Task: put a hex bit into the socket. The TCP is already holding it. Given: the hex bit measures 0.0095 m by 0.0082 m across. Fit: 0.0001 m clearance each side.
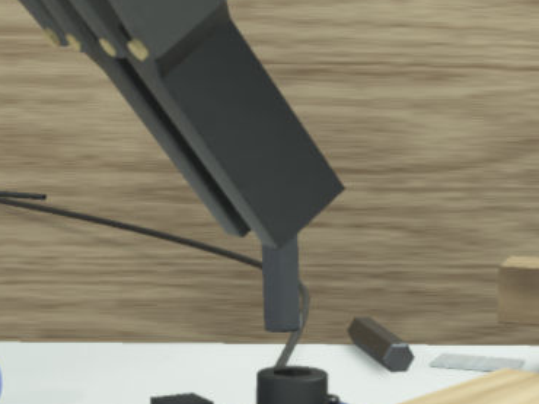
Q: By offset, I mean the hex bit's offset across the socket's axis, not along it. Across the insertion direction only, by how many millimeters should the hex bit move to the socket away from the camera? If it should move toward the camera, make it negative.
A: -4.4 mm
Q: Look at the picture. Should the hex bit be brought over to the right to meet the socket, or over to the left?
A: right
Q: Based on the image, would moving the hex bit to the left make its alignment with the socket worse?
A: Yes
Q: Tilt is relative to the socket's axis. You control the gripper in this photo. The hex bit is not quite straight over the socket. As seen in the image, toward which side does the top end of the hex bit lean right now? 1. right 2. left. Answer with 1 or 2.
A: 2
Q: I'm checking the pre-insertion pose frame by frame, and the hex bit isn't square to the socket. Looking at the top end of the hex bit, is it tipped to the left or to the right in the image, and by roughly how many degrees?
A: To the left, about 3°
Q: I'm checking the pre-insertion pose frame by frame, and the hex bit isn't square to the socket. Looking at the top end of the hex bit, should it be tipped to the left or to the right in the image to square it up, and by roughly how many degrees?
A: To the right, about 3°
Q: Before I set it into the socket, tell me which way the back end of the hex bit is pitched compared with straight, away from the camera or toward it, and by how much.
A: Away from the camera by 3°
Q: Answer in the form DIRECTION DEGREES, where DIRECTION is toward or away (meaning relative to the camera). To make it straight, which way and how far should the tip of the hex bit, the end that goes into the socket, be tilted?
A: away 3
